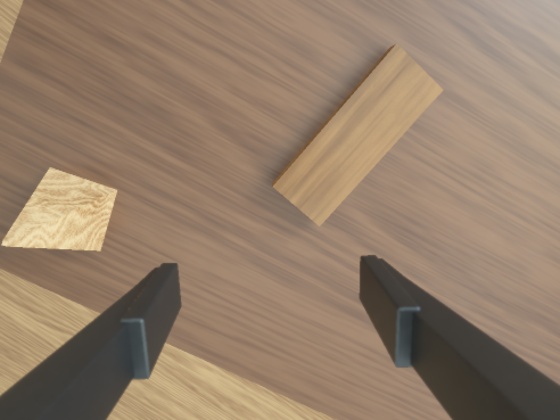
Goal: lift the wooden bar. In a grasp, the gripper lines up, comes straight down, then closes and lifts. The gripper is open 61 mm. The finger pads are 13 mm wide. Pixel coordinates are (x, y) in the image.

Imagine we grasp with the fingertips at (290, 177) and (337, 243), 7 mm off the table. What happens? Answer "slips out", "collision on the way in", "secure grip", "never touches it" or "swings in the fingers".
collision on the way in
